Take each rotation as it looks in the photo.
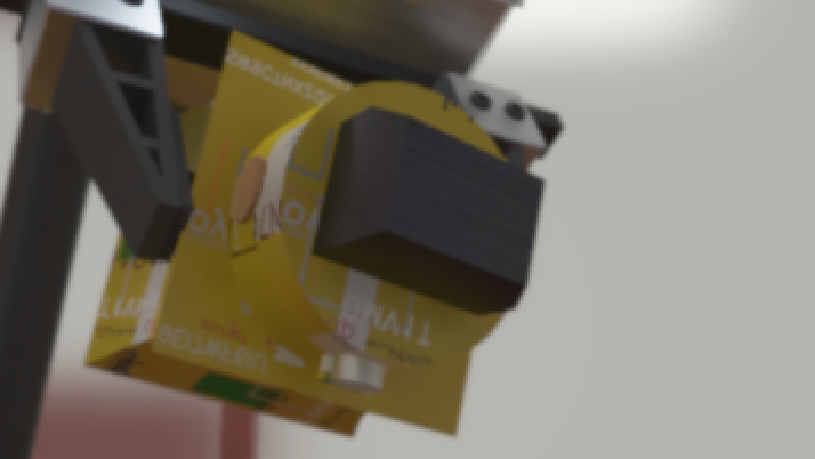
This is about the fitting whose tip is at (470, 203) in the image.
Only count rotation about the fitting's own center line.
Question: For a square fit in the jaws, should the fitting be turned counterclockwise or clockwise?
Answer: counterclockwise
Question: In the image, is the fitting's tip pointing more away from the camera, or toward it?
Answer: toward
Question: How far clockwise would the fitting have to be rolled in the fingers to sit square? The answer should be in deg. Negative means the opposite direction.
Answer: -8
